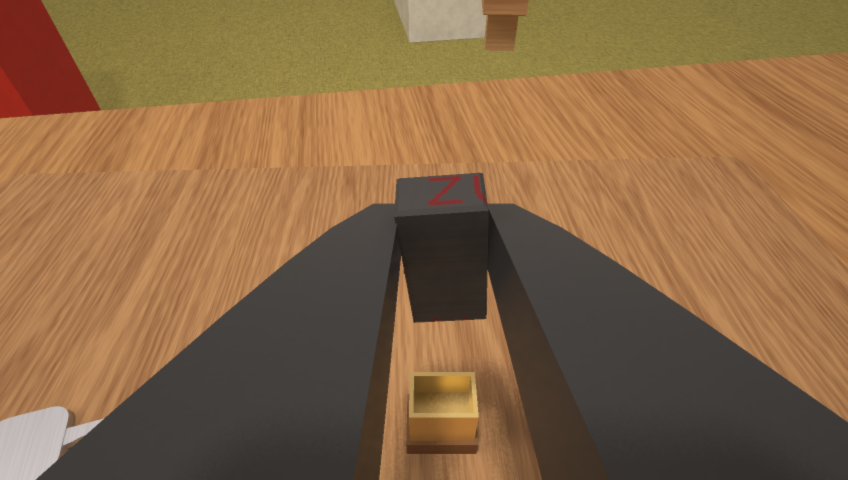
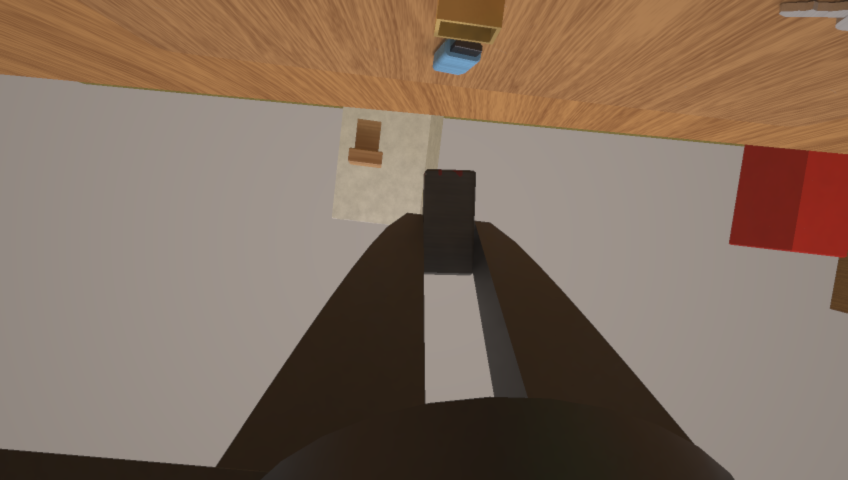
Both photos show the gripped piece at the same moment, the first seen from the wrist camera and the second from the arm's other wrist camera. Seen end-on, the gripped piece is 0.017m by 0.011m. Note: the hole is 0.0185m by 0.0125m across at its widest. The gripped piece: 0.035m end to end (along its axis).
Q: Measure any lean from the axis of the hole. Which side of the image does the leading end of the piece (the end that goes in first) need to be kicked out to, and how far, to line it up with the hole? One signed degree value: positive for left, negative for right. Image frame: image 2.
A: -5°
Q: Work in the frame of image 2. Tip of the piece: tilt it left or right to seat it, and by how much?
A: Right by 5°
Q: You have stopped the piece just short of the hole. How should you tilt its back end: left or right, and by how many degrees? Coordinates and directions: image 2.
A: Left, 5°
